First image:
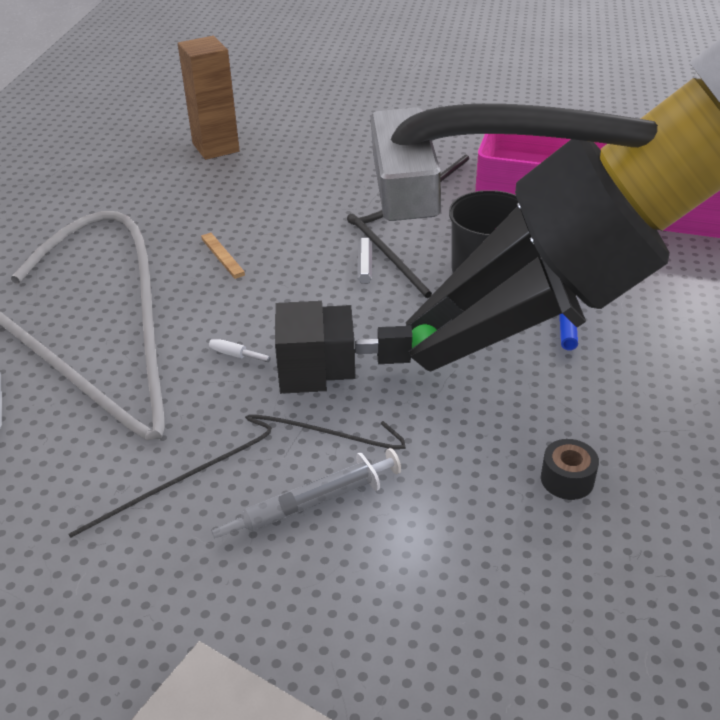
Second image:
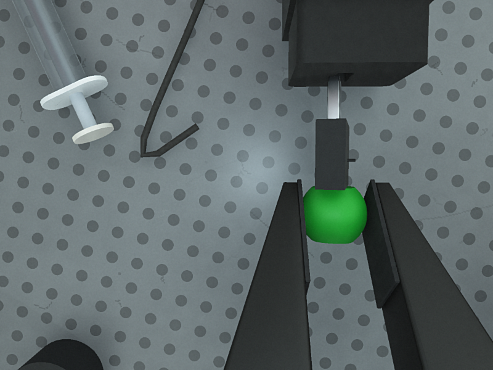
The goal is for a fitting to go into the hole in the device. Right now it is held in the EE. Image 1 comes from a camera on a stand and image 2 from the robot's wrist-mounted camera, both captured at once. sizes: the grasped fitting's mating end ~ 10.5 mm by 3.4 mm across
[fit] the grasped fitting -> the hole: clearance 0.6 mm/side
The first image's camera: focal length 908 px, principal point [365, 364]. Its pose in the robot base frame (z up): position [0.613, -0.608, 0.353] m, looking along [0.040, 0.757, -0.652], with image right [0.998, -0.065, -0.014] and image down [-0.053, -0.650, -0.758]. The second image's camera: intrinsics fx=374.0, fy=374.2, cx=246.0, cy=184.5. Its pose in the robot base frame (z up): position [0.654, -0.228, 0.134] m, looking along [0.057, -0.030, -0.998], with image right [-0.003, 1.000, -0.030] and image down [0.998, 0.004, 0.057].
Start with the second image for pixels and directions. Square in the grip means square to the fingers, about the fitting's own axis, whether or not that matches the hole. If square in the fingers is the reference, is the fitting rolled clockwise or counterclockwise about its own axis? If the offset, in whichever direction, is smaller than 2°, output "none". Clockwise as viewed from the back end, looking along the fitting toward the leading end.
Counterclockwise
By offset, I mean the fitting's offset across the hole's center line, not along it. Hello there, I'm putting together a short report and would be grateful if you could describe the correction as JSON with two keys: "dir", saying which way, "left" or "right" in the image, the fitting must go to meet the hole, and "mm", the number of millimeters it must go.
{"dir": "right", "mm": 2.0}
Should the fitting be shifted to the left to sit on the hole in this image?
No
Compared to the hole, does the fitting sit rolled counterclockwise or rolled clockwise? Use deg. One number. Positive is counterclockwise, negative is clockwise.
15
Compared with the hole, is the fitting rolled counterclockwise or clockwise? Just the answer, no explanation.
Counterclockwise
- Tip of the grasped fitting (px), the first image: [355, 347]
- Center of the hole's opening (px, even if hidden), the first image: [353, 346]
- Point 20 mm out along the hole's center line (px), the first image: [388, 344]
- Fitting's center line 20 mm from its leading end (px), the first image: [389, 345]
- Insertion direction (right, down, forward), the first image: [-1.00, 0.05, -0.04]
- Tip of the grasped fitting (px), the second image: [334, 79]
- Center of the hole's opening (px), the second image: [341, 77]
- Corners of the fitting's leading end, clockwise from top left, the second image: [328, 76], [339, 75], [340, 82], [331, 82]
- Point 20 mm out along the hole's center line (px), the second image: [340, 144]
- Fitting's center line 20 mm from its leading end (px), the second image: [333, 146]
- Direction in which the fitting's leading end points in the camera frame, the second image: [0.00, -1.00, -0.06]
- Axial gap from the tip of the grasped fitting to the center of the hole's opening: 0.7 mm
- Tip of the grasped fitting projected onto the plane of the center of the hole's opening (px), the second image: [335, 76]
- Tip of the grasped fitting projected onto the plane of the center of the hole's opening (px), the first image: [353, 347]
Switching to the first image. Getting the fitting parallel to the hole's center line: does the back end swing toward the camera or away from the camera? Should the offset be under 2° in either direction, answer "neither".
neither
